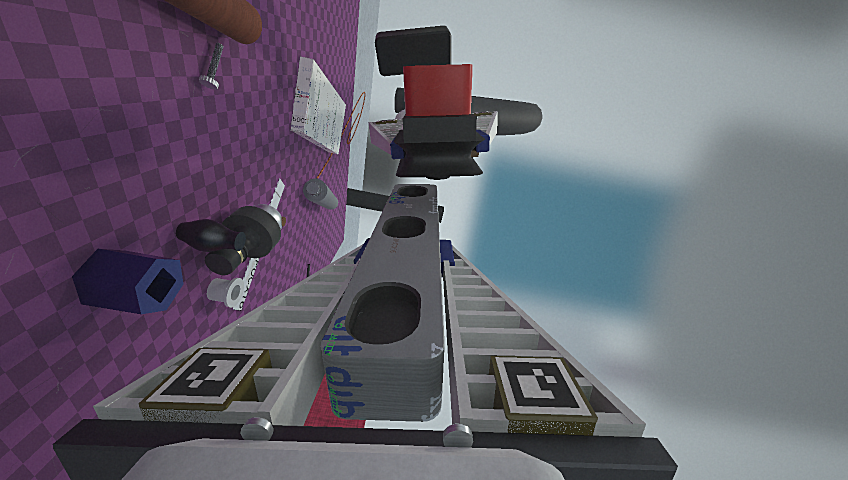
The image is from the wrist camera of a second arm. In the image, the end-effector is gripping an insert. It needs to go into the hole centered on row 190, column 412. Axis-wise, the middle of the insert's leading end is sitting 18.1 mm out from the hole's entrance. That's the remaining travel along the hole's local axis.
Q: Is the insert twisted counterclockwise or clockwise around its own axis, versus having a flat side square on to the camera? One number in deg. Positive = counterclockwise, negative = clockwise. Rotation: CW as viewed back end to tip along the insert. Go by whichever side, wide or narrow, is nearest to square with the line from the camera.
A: 2.4

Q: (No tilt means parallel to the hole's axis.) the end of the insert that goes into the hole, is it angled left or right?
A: right

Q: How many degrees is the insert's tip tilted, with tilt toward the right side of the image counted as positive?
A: 2.1°

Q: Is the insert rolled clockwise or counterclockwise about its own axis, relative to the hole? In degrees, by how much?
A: 1.8 degrees counterclockwise

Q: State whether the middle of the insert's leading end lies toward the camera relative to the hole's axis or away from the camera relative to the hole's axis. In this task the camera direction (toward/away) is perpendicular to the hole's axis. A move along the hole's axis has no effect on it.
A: toward

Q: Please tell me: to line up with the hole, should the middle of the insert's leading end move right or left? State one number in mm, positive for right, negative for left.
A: -15.8

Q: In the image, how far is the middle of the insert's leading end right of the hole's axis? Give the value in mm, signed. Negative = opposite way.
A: 15.8

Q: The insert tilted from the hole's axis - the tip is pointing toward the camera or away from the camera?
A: away

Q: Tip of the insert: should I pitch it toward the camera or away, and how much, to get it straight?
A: Toward, 2.6°
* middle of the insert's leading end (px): (437, 174)
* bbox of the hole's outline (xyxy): [398, 186, 426, 196]
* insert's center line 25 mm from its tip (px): (437, 129)
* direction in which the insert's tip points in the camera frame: [0.03, 0.89, 0.45]
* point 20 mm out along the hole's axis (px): (412, 161)
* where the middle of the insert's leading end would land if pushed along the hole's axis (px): (436, 204)
